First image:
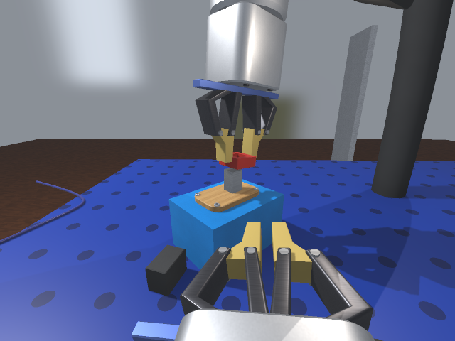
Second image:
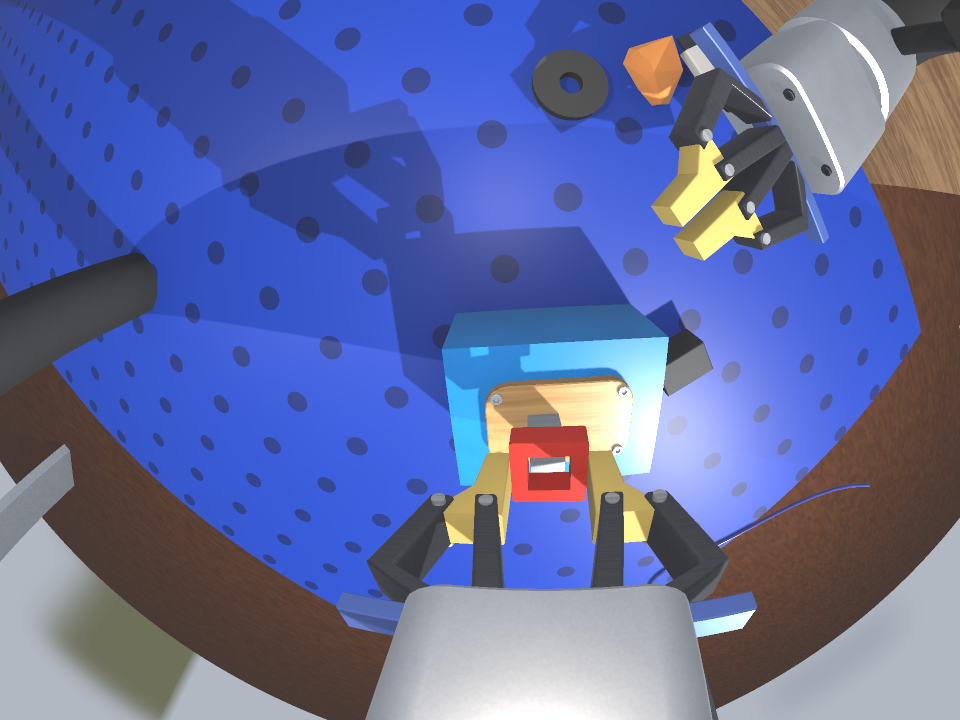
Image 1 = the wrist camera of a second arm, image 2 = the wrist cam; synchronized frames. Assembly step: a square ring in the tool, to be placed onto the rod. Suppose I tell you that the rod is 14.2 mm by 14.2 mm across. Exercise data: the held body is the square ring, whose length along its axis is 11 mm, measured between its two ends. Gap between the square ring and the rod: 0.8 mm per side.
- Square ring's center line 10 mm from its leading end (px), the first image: (237, 155)
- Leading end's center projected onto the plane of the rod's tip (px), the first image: (236, 170)
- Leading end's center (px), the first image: (237, 165)
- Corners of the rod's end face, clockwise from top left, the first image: (223, 169), (233, 166), (242, 169), (232, 172)
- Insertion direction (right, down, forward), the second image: [0.05, -0.39, 0.92]
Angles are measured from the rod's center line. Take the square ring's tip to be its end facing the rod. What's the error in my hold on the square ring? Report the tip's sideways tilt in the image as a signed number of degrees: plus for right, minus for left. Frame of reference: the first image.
-4°
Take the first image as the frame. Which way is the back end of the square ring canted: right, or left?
It's canted right.
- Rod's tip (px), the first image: (233, 169)
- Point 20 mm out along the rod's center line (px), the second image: (553, 491)
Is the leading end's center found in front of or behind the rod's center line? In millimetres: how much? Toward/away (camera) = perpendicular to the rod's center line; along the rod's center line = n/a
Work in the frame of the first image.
In front, 4 mm
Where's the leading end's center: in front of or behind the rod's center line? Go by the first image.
In front
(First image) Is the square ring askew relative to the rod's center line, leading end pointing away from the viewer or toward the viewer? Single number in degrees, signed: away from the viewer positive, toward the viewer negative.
-4
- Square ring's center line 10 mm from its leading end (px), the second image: (549, 472)
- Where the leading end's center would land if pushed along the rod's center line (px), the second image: (547, 447)
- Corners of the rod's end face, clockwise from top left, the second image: (530, 445), (566, 443), (564, 471), (531, 473)
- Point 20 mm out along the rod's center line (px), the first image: (233, 151)
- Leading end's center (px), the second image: (549, 456)
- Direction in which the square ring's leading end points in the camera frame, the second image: [0.14, -0.39, 0.91]
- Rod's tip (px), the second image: (548, 458)
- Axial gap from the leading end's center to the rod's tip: 6 mm
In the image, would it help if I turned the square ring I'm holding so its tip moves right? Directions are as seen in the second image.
No
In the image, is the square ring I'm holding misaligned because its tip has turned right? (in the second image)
Yes
